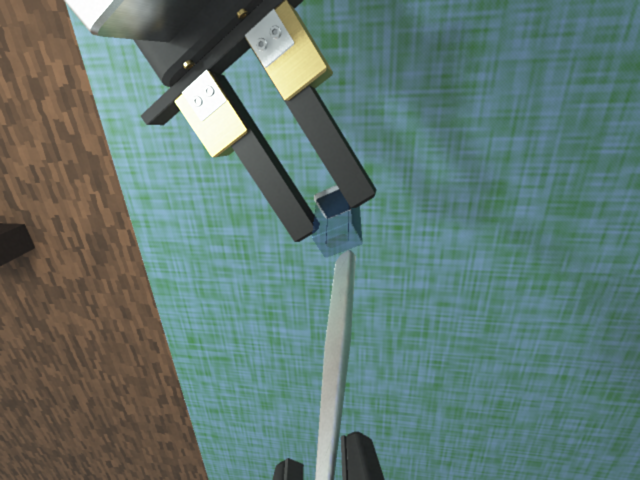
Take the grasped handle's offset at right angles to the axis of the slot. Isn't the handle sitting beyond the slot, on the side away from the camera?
No

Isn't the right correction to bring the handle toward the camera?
No

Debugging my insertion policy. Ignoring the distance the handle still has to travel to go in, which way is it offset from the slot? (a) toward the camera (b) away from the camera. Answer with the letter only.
a

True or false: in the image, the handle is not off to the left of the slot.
True

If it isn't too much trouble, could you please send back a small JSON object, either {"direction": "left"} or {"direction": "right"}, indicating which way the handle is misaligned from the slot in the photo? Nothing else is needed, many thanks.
{"direction": "right"}

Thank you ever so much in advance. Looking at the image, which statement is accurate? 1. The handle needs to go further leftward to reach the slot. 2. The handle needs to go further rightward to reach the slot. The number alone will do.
1

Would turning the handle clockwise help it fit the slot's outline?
Yes.

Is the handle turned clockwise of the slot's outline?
No.

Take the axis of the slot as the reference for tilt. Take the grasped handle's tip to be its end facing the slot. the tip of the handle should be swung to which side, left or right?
left
